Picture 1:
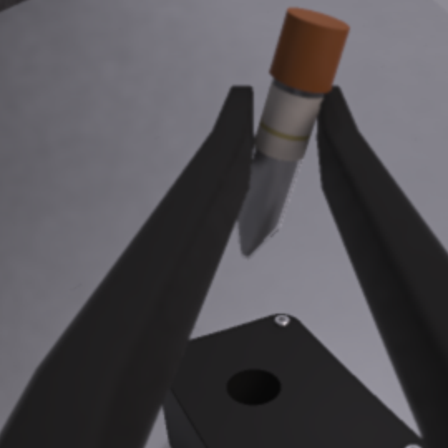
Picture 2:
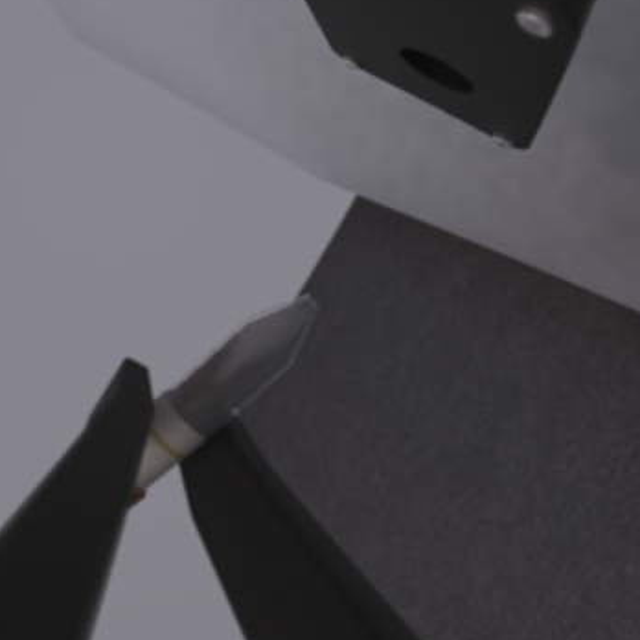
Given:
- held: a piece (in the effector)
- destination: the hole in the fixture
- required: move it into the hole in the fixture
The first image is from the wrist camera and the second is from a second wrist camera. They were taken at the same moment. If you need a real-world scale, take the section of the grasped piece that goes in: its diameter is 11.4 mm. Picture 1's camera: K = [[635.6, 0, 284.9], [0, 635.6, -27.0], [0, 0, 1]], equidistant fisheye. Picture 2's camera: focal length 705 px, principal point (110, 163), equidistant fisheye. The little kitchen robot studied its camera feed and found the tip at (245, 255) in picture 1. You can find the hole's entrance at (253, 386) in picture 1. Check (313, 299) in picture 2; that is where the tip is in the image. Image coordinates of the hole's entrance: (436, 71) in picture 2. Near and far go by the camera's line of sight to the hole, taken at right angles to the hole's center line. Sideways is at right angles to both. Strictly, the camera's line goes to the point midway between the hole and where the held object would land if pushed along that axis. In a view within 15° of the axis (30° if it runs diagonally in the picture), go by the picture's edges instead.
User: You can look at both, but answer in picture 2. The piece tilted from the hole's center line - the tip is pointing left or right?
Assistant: right

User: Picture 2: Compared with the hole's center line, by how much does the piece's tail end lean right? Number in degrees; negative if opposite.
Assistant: -15

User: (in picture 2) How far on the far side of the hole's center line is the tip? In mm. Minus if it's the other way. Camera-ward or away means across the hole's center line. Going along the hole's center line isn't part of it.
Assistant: 0.5

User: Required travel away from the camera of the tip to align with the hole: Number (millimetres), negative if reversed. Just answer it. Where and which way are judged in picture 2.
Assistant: -0.5

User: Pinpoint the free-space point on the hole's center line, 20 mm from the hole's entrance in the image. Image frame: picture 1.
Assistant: (251, 334)

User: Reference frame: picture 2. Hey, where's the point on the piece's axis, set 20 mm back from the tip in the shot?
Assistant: (228, 378)

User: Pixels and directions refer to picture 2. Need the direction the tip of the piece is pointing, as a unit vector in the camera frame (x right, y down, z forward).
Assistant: [0.71, -0.70, -0.08]

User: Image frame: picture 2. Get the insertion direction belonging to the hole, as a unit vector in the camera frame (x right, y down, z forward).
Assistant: [0.49, -0.87, -0.08]

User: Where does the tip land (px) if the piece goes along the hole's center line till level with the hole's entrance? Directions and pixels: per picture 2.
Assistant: (439, 73)

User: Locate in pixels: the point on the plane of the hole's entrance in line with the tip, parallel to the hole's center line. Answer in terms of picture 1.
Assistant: (250, 386)

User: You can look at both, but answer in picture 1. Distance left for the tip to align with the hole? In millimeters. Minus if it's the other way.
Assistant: -0.7

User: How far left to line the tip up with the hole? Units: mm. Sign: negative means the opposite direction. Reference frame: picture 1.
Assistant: -0.7
